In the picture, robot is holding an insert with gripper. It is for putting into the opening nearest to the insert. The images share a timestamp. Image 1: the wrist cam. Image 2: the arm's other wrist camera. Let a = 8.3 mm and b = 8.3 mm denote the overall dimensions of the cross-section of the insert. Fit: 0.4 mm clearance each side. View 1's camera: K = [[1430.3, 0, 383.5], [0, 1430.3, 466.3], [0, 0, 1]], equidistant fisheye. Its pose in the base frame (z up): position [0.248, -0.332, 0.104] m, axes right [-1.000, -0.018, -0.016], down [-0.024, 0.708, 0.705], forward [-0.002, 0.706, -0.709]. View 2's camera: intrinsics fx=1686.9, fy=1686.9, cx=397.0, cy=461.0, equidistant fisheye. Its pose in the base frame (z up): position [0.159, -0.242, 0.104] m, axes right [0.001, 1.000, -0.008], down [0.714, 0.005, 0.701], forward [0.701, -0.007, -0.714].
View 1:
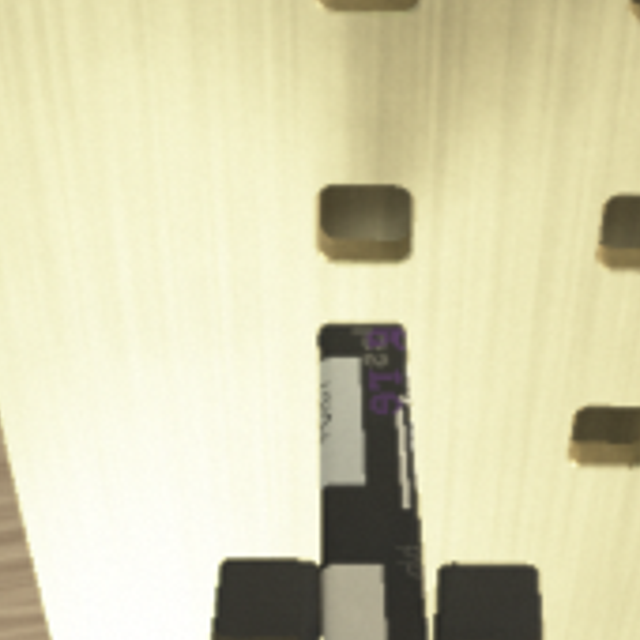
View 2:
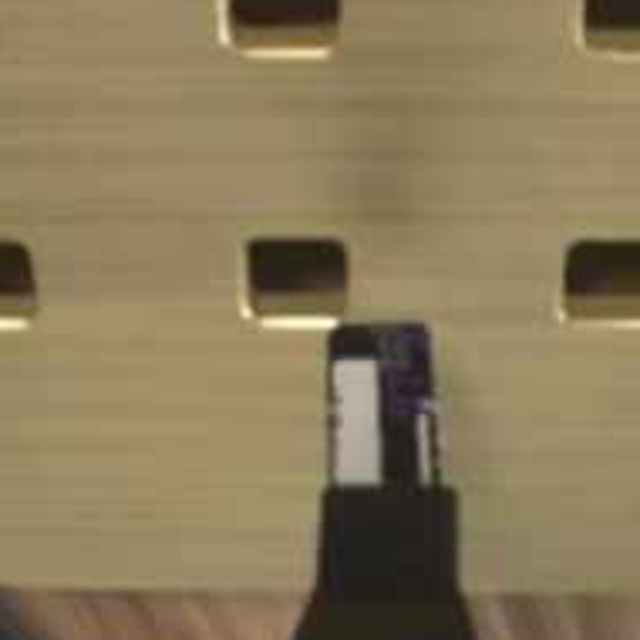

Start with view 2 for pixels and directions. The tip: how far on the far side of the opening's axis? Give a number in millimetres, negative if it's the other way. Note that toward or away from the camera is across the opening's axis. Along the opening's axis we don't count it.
-0.5
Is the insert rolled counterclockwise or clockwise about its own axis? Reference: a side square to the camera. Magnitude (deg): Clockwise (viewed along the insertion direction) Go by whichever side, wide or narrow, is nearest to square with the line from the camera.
clockwise, 1°
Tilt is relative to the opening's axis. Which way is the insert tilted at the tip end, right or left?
Left
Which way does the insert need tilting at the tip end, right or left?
Right
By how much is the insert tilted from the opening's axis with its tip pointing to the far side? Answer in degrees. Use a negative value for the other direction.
+3
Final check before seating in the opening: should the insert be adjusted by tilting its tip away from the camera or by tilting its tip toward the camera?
It should be adjusted by tilting its tip 3° toward the camera.
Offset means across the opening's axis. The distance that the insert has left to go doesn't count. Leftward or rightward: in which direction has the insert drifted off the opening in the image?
Rightward
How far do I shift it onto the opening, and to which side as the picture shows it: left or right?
7.4 mm to the left
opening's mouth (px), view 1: [364, 225]
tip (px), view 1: [361, 354]
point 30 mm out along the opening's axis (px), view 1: [355, 438]
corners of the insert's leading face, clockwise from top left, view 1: [316, 322], [406, 321], [404, 385], [318, 386]
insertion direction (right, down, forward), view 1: [0.02, -0.71, 0.71]
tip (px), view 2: [379, 363]
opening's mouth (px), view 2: [295, 282]
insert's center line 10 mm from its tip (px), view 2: [382, 442]
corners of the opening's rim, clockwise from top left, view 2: [240, 240], [347, 240], [349, 322], [246, 322]
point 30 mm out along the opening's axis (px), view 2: [274, 535]
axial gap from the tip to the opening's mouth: 10.7 mm
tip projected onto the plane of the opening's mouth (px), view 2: [381, 281]
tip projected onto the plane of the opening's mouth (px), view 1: [364, 285]
